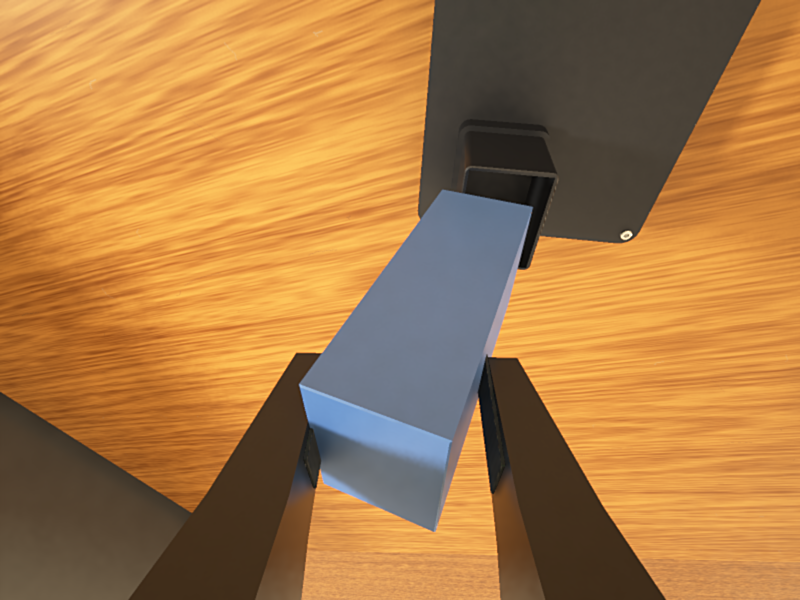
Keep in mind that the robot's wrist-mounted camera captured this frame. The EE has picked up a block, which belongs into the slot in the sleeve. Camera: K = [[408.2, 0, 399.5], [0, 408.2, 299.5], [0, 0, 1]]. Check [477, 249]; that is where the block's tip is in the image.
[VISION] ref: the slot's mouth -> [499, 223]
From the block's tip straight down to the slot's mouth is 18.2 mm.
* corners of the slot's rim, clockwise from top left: [469, 170], [555, 177], [526, 268], [453, 261]
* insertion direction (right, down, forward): [0.11, -0.68, 0.73]
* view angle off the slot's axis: 32.5 degrees
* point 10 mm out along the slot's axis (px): [502, 239]
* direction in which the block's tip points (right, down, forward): [0.38, -0.61, 0.70]
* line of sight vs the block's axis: 34.5 degrees
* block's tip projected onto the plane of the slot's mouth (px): [476, 218]
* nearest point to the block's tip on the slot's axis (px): [503, 254]
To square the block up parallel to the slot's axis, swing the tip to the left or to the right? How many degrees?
15.4 degrees left
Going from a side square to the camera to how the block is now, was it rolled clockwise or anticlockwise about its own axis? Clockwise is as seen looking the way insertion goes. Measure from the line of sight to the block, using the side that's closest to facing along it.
anticlockwise
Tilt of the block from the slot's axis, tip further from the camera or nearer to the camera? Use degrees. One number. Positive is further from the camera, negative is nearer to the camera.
5.2
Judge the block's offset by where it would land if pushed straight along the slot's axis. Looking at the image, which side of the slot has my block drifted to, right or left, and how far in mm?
Left, 7.9 mm
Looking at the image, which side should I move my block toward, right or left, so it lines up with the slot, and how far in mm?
Right, 7.9 mm
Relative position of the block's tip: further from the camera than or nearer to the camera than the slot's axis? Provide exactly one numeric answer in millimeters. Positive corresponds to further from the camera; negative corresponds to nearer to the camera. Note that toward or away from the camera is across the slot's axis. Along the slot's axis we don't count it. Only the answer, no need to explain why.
-3.0
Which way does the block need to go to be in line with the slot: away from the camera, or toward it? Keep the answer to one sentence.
It needs to go away from the camera.
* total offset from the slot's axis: 8.4 mm
